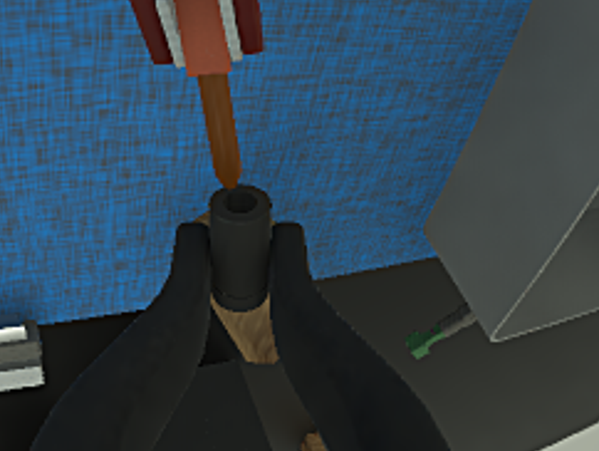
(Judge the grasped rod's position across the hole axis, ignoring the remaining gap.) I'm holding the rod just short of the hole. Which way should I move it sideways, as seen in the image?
Right.
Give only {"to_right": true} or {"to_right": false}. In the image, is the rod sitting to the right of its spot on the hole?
{"to_right": false}
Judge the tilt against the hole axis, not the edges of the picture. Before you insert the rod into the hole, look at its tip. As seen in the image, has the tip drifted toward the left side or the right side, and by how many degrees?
The right side, 7 degrees
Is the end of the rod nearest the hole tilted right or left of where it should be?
right
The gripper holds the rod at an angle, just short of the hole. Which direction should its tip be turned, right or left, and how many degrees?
Left, 7 degrees
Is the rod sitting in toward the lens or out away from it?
out
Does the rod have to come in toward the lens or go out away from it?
in
